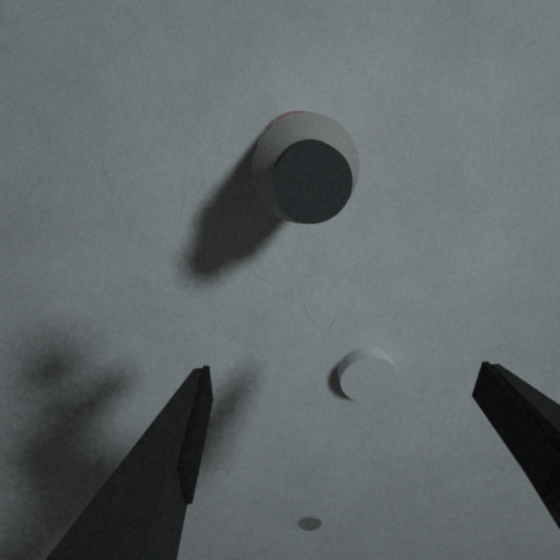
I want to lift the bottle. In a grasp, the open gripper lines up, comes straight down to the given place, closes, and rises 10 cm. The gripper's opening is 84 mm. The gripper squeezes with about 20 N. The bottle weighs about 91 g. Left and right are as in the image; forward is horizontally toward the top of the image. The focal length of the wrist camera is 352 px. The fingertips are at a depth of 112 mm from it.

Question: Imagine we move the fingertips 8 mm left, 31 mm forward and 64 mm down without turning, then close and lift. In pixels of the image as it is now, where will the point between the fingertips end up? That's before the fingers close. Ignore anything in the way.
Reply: [305, 226]

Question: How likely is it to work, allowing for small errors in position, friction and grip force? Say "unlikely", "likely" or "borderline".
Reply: unlikely

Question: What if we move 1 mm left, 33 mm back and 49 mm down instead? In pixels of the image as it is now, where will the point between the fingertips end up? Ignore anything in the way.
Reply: [318, 361]

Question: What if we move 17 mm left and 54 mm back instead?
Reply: [290, 489]
